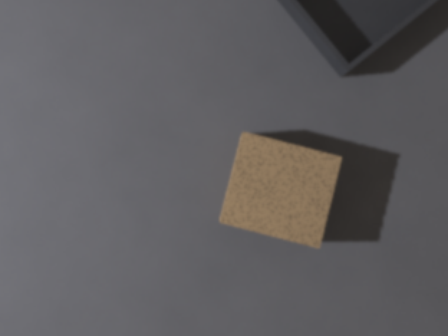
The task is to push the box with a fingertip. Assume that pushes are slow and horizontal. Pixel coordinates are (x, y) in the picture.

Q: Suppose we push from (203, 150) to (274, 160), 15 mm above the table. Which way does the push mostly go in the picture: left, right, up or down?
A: right

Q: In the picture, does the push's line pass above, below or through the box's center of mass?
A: Above it

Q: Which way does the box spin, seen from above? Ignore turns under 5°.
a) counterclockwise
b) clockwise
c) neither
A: b
